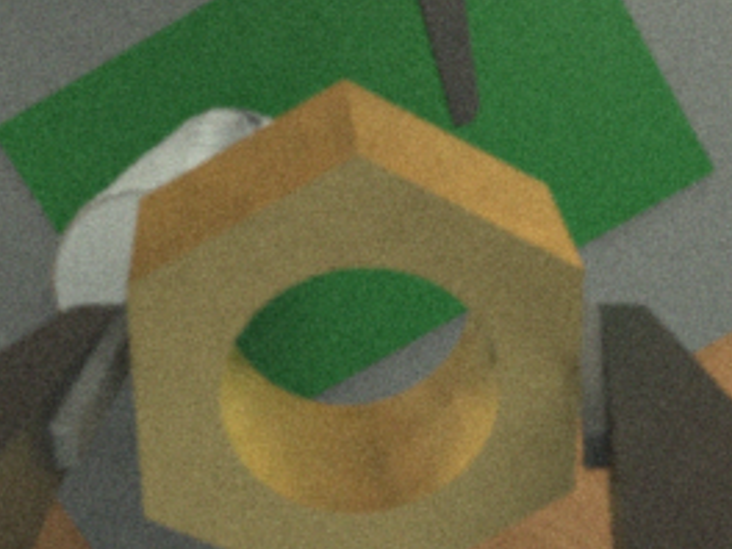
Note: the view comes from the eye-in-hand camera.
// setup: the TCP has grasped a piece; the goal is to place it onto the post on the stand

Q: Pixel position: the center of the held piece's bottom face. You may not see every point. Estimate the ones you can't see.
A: [348, 296]
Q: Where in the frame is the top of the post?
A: [147, 284]
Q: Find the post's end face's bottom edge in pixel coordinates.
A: [152, 371]
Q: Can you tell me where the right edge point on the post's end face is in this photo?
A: [239, 283]
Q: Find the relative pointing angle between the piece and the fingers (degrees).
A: 10
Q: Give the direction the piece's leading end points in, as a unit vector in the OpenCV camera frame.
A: [-0.16, -0.41, 0.90]
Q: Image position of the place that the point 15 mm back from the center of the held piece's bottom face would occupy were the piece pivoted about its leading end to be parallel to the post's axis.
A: [337, 335]
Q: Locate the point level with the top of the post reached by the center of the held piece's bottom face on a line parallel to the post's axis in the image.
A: [369, 226]
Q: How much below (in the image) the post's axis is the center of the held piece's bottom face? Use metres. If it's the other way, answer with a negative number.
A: -0.0068
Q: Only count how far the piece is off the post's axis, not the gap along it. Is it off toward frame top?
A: Yes
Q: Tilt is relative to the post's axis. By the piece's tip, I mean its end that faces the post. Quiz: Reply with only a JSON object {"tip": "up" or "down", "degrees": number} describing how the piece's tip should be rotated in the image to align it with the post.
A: {"tip": "down", "degrees": 11}
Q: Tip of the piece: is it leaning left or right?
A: Left.
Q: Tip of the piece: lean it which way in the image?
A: Right
